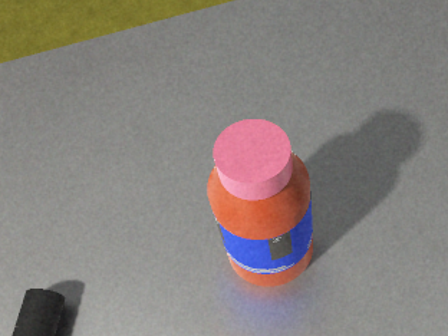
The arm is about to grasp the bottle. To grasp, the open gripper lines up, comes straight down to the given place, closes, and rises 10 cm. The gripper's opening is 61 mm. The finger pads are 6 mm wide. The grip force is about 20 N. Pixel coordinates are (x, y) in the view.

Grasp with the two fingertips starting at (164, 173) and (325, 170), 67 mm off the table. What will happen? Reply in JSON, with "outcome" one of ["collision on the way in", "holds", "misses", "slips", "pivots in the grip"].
{"outcome": "holds"}
